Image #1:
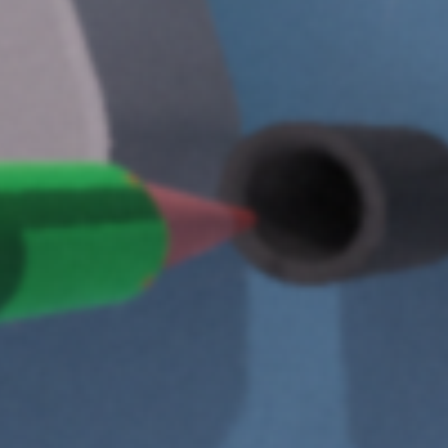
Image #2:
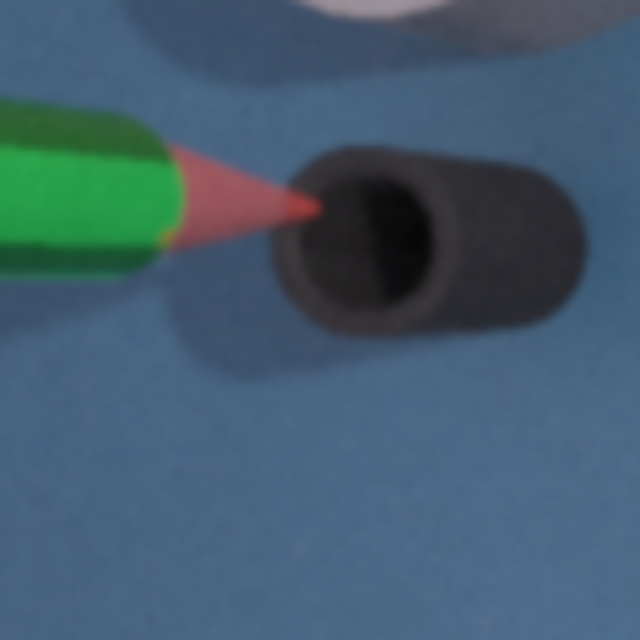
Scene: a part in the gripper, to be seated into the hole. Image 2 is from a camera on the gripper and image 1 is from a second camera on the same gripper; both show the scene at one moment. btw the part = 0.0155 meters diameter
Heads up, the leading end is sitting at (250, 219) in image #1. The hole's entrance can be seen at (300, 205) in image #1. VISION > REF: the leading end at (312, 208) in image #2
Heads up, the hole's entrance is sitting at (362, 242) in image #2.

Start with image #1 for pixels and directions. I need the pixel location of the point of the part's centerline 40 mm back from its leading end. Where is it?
(62, 235)
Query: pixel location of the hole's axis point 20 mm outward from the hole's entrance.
(225, 210)
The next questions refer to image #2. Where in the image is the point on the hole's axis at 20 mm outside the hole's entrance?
(258, 238)
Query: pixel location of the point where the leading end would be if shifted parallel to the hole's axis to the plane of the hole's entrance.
(340, 210)
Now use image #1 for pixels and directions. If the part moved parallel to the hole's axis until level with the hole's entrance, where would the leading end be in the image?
(271, 217)
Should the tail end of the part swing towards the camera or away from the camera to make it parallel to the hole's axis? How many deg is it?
0.0 deg
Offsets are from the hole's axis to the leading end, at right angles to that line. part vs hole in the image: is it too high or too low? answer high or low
low
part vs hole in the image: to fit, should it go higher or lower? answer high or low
high
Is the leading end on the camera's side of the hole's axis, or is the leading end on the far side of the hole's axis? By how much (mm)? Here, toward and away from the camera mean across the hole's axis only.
Far side, 4 mm
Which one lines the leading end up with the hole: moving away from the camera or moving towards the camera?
Towards
